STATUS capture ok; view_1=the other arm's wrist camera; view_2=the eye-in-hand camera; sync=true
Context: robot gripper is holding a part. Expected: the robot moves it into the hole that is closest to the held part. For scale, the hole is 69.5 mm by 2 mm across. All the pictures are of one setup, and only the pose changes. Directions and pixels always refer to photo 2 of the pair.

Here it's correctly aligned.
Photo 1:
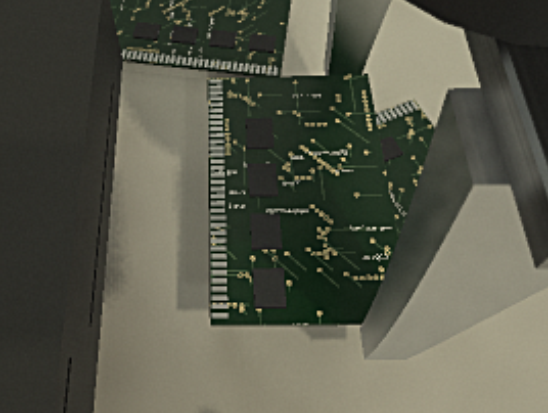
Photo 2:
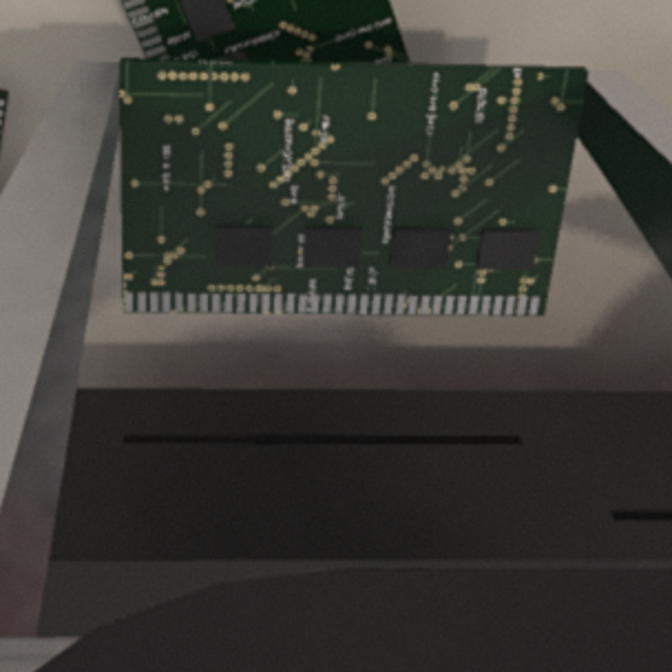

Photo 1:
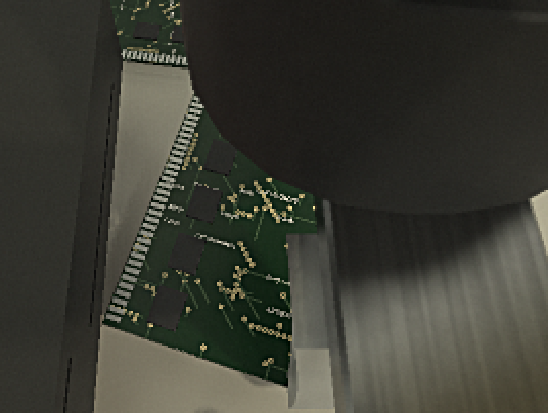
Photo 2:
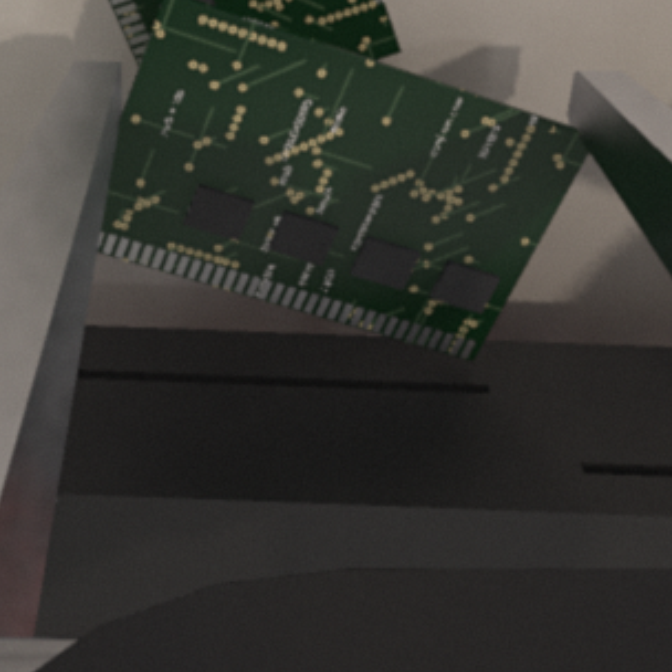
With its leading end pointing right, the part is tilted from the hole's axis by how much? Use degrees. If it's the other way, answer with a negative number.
-18

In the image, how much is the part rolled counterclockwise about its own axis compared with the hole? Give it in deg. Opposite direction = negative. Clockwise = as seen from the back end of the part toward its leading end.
2

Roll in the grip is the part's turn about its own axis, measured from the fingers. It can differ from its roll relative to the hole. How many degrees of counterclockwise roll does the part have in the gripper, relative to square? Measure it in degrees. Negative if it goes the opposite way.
0

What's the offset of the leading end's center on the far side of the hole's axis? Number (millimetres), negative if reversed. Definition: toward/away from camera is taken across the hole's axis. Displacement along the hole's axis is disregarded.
3.6

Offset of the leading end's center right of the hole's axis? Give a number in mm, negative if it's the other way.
-0.2

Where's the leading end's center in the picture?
(279, 303)

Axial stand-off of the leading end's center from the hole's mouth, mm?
12.6 mm

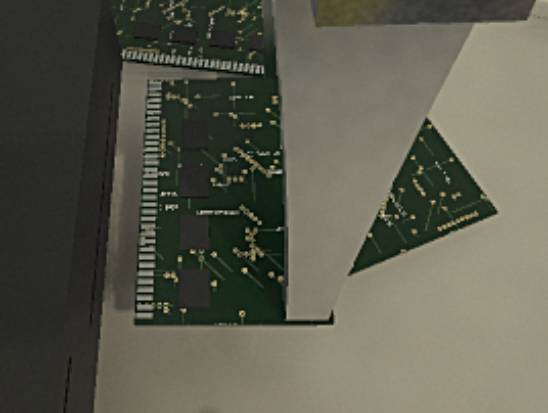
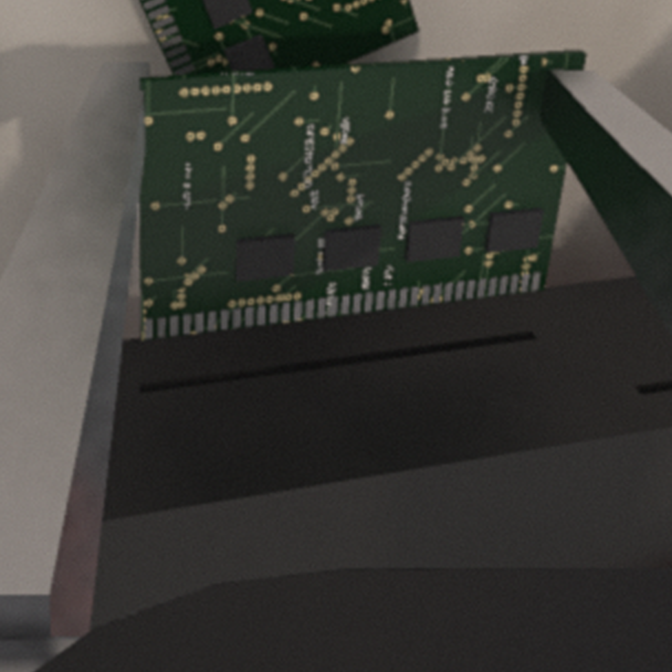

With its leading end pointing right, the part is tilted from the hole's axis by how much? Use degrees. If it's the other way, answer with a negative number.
0

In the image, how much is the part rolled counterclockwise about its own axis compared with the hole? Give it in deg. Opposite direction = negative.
0

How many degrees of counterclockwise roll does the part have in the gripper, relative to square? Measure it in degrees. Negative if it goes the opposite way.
11

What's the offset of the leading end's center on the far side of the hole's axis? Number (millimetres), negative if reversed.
0.0

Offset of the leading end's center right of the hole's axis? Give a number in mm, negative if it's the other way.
0.0

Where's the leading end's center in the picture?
(351, 311)

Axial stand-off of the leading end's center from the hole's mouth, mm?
10.0 mm
